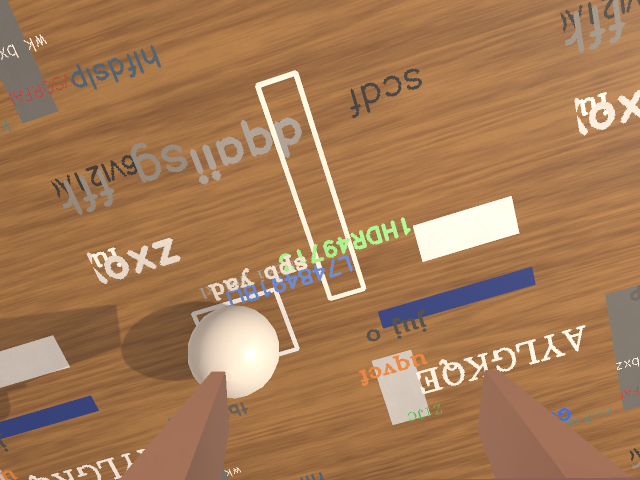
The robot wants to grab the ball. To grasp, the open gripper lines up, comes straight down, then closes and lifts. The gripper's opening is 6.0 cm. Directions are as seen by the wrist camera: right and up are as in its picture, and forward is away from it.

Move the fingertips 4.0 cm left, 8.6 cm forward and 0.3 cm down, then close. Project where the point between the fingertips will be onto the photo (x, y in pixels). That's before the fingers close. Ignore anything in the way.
(240, 342)

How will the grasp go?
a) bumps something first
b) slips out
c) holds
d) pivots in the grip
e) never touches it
c

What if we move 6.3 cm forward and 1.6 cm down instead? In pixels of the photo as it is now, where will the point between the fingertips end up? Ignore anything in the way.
(343, 392)
